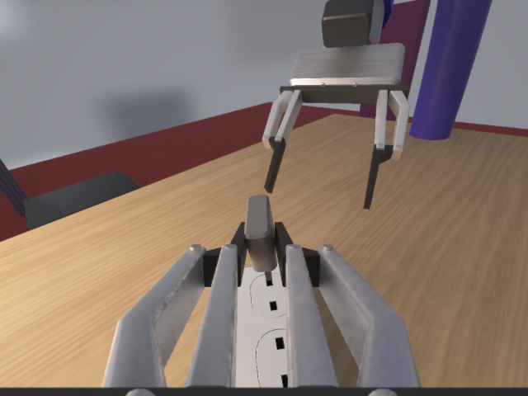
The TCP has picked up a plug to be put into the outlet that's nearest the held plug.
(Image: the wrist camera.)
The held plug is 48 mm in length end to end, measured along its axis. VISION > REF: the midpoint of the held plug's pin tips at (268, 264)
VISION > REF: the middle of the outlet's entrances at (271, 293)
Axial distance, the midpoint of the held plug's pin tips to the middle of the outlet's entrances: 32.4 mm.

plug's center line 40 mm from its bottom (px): (259, 222)
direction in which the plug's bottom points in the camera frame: [0.17, 0.82, 0.55]
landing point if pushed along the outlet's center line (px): (271, 293)
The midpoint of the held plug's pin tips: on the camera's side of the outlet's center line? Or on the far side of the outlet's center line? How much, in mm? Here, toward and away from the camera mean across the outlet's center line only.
far side, 0.1 mm
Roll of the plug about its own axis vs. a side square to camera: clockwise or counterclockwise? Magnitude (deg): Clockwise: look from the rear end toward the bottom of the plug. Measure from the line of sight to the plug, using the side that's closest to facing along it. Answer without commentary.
clockwise, 8°
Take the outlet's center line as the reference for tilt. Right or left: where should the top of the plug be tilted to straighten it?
right
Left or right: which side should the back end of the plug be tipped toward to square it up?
Right
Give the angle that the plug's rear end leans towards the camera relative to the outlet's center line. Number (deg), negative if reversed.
1
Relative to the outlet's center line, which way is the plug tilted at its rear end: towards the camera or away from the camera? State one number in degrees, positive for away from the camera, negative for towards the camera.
-1
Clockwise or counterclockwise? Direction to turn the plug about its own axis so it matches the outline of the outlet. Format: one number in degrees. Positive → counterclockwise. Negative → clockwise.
7
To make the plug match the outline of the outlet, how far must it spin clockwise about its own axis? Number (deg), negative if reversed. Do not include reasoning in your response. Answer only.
-7
